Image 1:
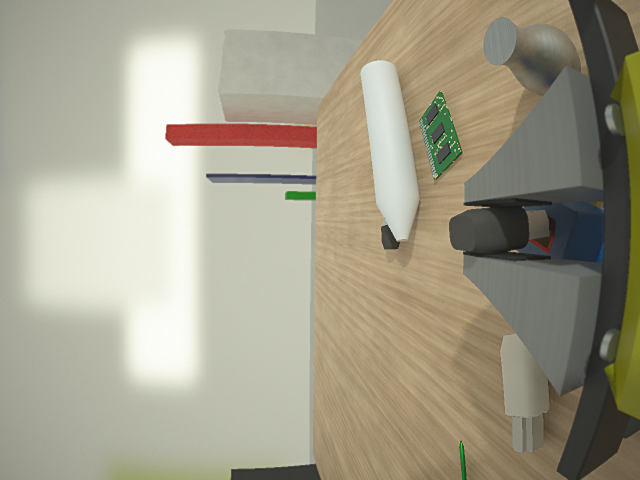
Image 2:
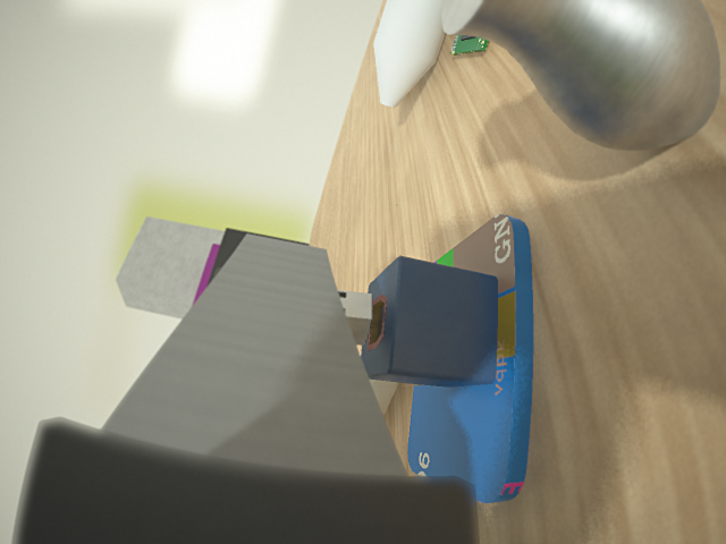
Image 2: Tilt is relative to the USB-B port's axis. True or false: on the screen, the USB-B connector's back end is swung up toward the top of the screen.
False

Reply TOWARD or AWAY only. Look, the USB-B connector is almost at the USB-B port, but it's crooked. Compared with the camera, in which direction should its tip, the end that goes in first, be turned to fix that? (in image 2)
AWAY

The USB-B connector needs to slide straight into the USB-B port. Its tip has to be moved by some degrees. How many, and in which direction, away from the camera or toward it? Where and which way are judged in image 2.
6 degrees, away from the camera.

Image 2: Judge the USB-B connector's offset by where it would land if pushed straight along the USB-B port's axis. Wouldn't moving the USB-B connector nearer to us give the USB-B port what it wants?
No

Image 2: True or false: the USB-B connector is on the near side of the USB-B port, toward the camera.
True

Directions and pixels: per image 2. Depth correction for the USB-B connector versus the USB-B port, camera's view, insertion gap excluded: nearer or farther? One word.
farther
